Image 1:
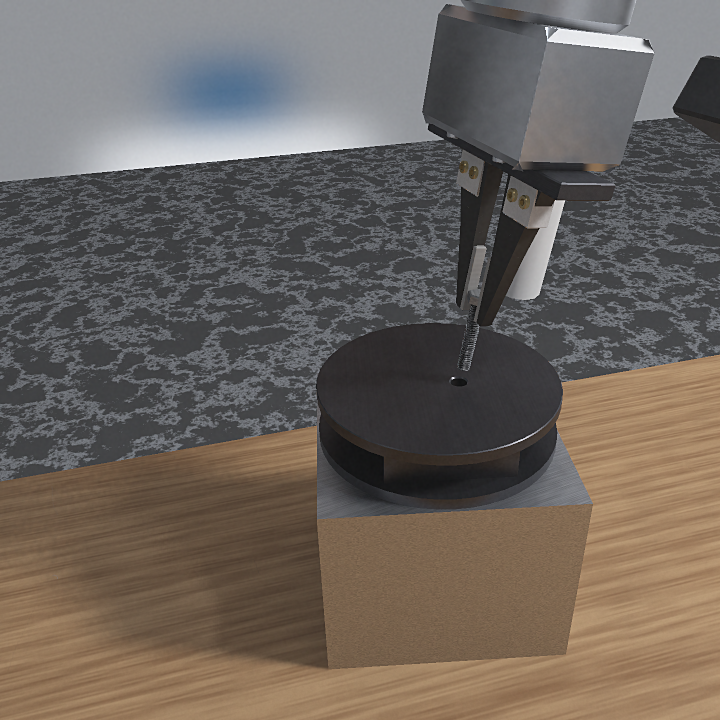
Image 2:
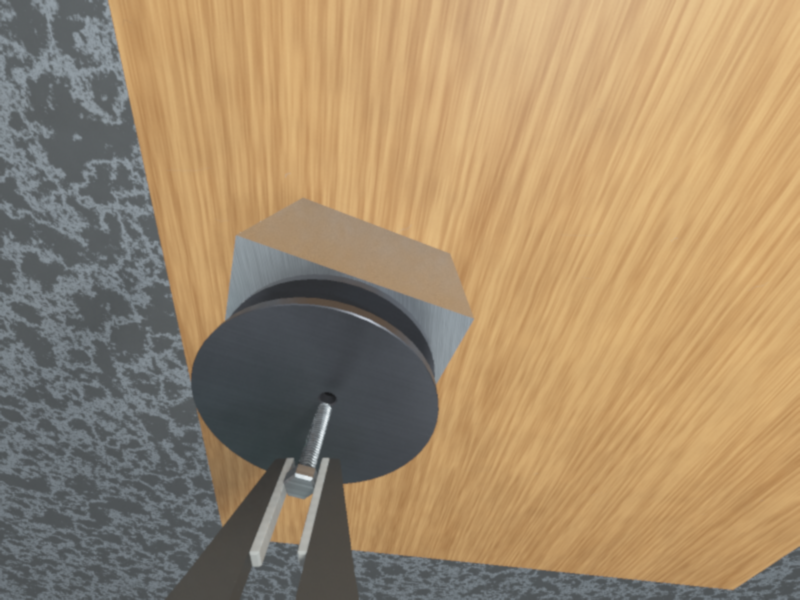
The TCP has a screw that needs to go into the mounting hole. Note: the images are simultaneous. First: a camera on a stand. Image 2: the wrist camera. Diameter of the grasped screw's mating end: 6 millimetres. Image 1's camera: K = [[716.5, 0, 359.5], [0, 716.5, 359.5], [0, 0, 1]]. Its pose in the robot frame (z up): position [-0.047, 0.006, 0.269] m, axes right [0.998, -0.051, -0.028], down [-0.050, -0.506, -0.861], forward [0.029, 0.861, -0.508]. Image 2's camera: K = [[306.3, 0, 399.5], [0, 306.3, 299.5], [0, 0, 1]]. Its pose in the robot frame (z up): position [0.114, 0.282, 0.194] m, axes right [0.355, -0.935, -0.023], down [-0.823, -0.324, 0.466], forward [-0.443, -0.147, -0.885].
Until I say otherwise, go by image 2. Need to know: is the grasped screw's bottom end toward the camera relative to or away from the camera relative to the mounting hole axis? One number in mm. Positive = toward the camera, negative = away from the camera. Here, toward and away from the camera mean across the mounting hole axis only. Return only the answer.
1.7
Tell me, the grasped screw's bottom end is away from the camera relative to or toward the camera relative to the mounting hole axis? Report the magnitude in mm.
toward, 1.7 mm
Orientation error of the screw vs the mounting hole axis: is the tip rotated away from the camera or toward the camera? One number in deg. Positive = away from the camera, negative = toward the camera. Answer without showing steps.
9.1
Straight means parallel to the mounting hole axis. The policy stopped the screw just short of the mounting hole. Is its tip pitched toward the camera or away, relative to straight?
Its tip is pitched away from the camera.
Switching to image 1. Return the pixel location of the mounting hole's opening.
(458, 381)
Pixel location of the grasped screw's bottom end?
(463, 367)
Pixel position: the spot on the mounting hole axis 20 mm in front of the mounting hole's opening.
(460, 342)
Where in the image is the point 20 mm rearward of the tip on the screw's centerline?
(472, 328)
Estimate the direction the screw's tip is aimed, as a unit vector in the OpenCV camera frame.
[-0.13, 0.86, 0.49]
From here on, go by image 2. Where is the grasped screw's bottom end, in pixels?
(324, 408)
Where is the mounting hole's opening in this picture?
(327, 399)
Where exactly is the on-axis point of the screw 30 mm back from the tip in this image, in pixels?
(305, 469)
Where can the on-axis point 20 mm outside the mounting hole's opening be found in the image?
(315, 438)
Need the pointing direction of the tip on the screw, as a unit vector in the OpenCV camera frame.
[-0.02, -0.33, 0.94]
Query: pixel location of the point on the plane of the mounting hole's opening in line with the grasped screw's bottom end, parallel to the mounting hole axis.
(328, 396)
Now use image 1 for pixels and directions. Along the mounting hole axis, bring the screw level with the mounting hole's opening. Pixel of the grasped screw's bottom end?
(462, 381)
